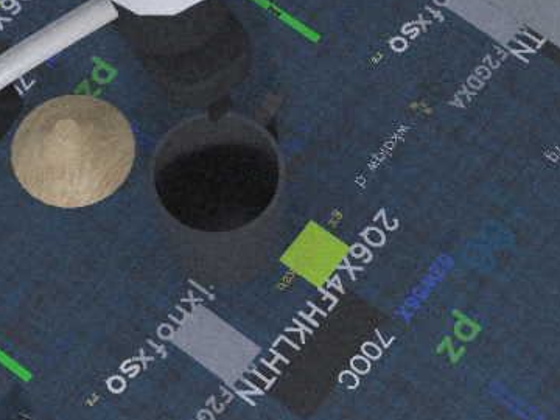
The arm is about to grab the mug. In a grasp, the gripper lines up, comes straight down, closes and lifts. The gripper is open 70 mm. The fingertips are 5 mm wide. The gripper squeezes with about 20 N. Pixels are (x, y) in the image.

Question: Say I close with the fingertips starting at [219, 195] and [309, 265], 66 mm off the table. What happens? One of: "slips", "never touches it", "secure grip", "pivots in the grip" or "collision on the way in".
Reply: secure grip
